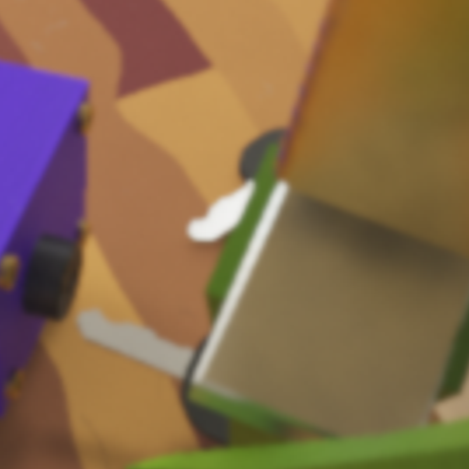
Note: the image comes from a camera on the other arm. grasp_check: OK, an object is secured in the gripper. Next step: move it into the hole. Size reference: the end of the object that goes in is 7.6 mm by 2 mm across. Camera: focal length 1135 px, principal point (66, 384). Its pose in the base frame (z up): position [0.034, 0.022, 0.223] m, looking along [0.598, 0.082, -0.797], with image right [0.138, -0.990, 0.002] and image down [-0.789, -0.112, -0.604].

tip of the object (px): (79, 318)
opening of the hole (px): (71, 282)
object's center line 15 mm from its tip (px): (143, 345)
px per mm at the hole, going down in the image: 4.9
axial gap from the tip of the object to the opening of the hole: 1.6 mm
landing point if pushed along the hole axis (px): (72, 316)
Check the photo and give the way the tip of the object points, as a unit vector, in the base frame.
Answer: [0.27, 0.96, 0.12]
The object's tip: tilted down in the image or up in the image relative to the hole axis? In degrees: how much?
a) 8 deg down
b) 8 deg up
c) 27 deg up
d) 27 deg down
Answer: b
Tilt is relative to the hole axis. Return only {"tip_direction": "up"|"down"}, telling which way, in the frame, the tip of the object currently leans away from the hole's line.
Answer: {"tip_direction": "up"}
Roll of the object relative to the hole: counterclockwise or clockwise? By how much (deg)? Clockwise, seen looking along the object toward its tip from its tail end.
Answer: Can't tell exactly from this view: probably between 6 deg clockwise and 40 deg counterclockwise. I'd look again from closer, or from another side.
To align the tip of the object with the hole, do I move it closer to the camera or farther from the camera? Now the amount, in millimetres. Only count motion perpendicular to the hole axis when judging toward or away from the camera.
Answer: Hard to tell from this view: somewhere between 12.0 mm closer and 3.0 mm farther. I'd look again from closer, or from another side.
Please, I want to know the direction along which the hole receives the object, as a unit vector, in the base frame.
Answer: [0.19, 0.98, 0.00]
